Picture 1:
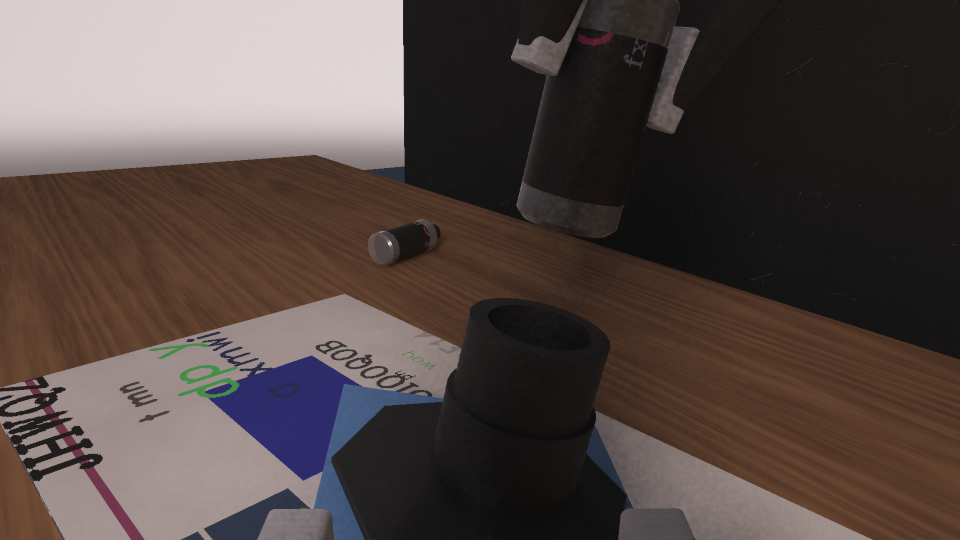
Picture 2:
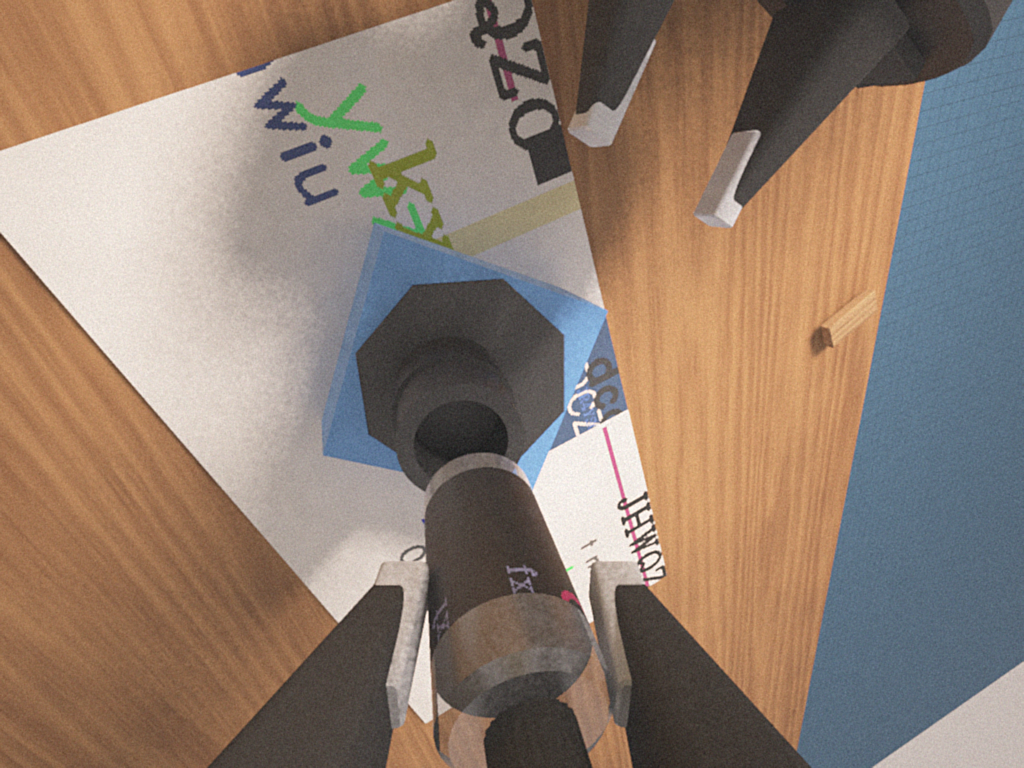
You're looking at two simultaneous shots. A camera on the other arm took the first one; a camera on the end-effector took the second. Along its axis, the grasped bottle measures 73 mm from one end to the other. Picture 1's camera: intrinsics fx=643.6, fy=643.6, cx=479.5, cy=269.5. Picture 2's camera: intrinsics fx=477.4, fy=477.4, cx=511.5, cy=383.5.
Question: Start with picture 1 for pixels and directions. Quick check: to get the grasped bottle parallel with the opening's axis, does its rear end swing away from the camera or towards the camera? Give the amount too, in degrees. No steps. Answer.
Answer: 0 degrees
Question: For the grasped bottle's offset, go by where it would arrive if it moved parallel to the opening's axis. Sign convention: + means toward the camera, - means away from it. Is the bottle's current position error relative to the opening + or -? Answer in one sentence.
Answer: The error is +.
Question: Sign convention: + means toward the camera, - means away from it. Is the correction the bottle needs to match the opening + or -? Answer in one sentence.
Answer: The correction is -.
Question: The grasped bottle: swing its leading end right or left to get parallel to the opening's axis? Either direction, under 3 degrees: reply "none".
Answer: none
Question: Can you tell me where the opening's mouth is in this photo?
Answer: (539, 326)
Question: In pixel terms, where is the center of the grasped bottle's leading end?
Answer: (564, 223)
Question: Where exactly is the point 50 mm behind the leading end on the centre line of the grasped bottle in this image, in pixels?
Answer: (614, 32)
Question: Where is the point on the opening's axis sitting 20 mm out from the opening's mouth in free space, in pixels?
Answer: (556, 261)
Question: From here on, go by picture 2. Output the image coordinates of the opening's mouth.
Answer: (461, 444)
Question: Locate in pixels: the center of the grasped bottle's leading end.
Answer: (477, 496)
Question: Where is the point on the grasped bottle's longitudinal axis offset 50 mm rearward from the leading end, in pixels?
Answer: (515, 665)
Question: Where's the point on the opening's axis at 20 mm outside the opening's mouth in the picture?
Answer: (468, 476)
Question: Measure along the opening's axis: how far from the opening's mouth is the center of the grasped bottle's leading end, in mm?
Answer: 31.1 mm
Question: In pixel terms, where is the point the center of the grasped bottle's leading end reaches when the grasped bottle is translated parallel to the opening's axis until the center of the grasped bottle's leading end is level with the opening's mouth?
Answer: (464, 441)
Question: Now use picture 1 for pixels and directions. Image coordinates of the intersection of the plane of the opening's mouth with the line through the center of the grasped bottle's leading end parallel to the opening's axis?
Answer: (537, 327)
